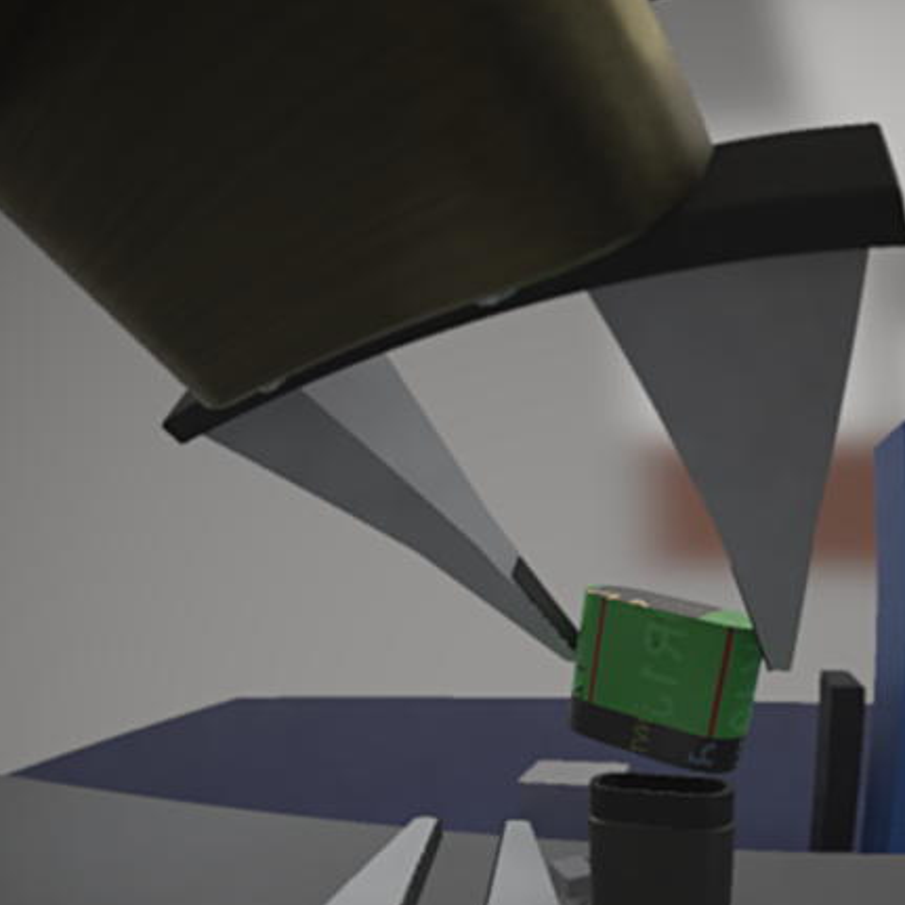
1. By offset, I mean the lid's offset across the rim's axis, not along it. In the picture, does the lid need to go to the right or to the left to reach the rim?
It needs to go to the right.
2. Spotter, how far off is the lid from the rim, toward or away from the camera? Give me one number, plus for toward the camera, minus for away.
+10.2 mm
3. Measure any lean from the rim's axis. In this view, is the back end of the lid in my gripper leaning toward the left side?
No
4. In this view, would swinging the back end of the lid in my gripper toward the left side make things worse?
No
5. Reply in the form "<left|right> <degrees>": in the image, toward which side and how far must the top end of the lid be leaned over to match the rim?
left 10
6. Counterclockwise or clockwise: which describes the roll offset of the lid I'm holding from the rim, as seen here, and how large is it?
Clockwise, 10°.
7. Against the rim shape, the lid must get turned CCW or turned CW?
CCW
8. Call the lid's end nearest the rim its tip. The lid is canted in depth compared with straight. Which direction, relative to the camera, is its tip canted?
Away from the camera
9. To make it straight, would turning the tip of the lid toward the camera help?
Yes
